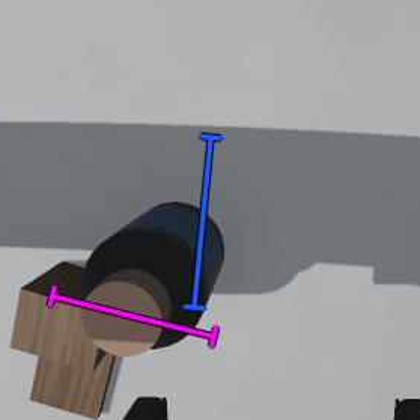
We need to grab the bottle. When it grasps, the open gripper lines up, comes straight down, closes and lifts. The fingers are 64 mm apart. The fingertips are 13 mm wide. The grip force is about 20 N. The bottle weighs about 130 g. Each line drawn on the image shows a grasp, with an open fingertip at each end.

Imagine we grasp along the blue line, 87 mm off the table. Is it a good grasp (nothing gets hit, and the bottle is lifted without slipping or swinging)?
No
